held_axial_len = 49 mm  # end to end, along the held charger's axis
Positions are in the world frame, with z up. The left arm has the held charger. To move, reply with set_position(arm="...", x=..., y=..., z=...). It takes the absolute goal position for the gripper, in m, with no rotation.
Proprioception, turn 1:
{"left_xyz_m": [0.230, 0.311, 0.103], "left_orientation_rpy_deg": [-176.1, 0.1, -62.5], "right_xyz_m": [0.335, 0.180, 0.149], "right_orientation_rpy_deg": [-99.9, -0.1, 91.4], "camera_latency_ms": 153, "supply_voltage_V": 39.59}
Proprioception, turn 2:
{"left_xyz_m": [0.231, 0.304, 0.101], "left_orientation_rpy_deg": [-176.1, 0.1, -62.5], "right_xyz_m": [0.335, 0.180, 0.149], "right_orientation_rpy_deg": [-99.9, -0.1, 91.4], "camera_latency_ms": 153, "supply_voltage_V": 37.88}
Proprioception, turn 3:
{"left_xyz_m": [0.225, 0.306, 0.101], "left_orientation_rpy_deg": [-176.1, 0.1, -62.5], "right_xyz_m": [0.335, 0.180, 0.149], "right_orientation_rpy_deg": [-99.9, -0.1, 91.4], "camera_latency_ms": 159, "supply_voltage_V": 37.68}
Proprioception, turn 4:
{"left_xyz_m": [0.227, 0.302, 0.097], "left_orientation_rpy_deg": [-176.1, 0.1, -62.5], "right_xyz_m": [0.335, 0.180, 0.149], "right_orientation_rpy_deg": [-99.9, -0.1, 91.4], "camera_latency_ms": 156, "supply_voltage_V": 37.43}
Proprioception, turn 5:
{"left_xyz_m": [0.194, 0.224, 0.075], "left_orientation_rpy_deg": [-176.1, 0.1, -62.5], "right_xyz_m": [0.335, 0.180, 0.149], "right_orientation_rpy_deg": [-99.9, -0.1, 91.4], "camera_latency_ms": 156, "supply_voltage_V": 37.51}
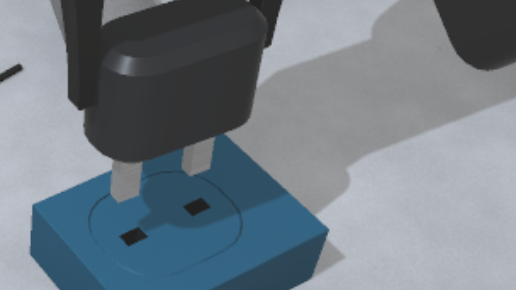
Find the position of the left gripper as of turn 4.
[0.227, 0.302, 0.097]

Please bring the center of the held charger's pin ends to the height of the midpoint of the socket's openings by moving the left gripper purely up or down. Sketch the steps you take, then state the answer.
Now at [0.194, 0.224, 0.075]
Move by [0.000, 0.000, -0.019]
x: 0.194 + 0.000 = 0.194
y: 0.224 + 0.000 = 0.224
z: 0.075 - 0.019 = 0.056
So: set_position(arm="left", x=0.194, y=0.224, z=0.056)

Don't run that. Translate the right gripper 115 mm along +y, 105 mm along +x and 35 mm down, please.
set_position(arm="right", x=0.440, y=0.295, z=0.114)
